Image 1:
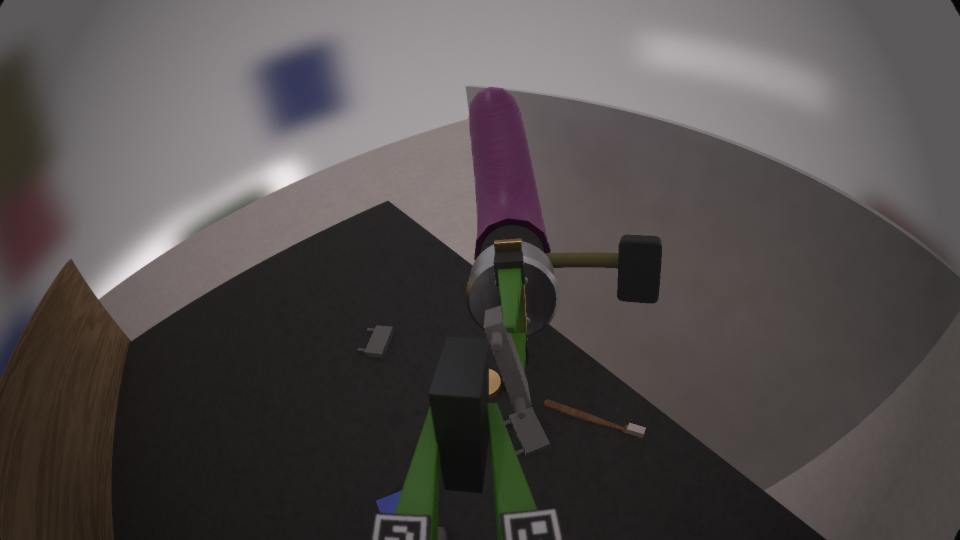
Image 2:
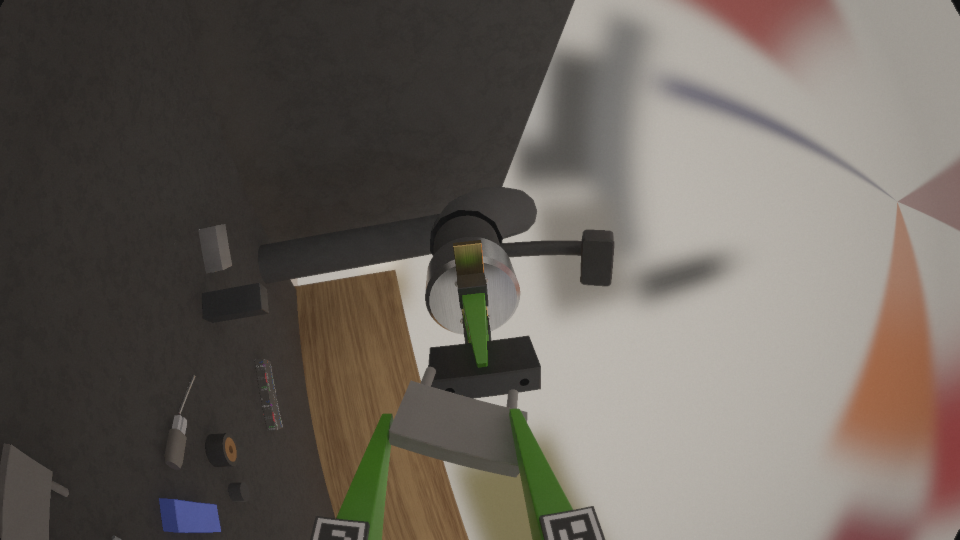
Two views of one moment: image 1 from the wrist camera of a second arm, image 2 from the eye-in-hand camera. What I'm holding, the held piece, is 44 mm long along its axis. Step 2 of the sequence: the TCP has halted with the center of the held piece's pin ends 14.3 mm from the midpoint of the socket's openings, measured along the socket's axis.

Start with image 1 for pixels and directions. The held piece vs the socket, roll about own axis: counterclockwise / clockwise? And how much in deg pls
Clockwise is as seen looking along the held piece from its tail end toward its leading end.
Clockwise, 19°
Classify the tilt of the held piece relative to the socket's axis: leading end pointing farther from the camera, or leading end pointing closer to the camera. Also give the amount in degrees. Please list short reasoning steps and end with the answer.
Leading end at (510,383)
30 mm back along its center line: (508,357)
If it were straight, that would be at (511,347)
The difference has a component of 9.7 px farther from the camera
At about 1.43 px/mm, that's 9.7 / 1.43 = 6.8 mm
Its tail end leans asin(6.8 / 30) = 13° that way, so its leading end points closer to the camera
Answer: Closer, 13°
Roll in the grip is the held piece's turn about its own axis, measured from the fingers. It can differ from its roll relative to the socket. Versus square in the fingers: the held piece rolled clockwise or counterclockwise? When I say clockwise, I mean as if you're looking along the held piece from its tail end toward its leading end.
Clockwise
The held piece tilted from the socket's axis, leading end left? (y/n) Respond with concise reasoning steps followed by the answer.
Leading end at (510,383)
30 mm back along its center line: (508,357)
If it were straight, that would be at (511,347)
The difference has a component of 2.3 px left
At about 1.8 px/mm, that's 2.3 / 1.8 = 1.3 mm
Its tail end leans asin(1.3 / 30) = 2° that way, so its leading end points right
Answer: No
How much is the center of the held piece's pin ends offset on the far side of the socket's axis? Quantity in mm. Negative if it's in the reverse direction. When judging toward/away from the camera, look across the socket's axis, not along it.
5.6
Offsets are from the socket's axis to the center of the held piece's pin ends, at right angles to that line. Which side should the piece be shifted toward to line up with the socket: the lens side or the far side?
the lens side
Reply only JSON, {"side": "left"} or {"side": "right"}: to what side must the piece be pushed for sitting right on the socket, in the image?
{"side": "left"}
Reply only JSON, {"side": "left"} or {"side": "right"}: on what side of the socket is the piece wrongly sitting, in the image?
{"side": "right"}
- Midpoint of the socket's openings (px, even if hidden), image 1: (469,391)
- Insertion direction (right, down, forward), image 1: [-0.11, 0.40, -0.91]
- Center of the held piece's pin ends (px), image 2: (472,381)
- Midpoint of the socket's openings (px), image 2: (487,387)
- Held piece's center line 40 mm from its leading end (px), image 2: (456,449)
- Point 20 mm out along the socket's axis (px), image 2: (491,413)
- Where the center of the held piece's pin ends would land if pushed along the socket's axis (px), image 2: (470,363)
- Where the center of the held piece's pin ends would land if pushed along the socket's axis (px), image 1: (508,404)
